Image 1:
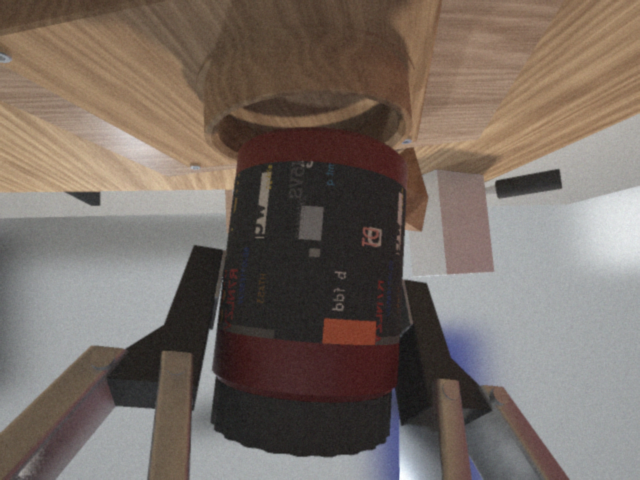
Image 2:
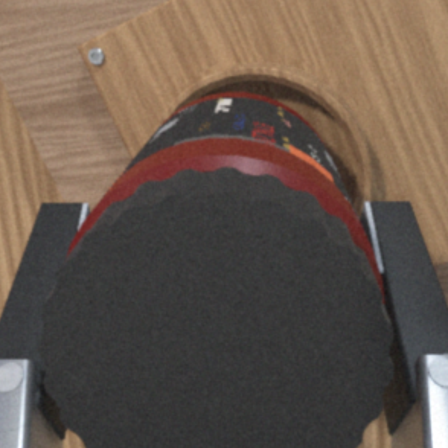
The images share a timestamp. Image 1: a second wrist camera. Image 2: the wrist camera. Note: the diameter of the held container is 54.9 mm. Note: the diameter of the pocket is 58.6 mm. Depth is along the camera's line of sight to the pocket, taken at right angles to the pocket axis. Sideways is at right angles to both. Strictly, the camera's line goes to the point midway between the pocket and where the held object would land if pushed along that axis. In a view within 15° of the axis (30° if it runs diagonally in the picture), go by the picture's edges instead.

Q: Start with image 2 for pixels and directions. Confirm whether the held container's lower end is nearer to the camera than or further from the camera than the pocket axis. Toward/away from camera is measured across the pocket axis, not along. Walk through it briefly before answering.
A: Image 2: leading end at (236, 188), pocket at (254, 182)
Image 1: leading end at (322, 161), pocket at (309, 140)
Let g be the gap along the axis, d the offset away from image 2's camera, and s the offset to the right in image 2
s ≈ -3.6 mm
In image 2 it looks 4.1 mm out along the axis: 0.33 g + 0.94 d + 0.03 s = 4.1
In image 1 it looks 6.9 mm out along the axis: 0.93 g - 0.27 d - 0.24 s = 6.9
Solving: g = 7.1 mm, d = 2.0 mm
So: Further
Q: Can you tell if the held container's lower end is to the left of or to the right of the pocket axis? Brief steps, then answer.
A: Leading end at (236, 188), pocket at (254, 182)
Gap along the axis ≈ 7.1 mm
Pushed straight in, it lands at (240, 181)
Its miss has a component of 12.4 px to the left
Scale that way ≈ 3.44 px/mm
Offset = 12.4 / 3.44 = 3.6 mm
So: Left
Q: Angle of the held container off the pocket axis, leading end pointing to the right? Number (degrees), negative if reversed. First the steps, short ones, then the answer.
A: Leading end at (236, 188)
50 mm back along its center line: (226, 267)
If it were straight, that would be at (189, 263)
The difference has a component of 33.7 px to the right
At about 5.06 px/mm, that's 33.7 / 5.06 = 6.7 mm
Its back end leans asin(6.7 / 50) = 8° that way, so its leading end points to the left
So: -8
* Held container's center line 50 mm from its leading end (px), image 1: (309, 315)
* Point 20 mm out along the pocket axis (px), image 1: (313, 200)
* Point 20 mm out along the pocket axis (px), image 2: (242, 204)
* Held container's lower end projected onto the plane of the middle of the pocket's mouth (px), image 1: (321, 141)
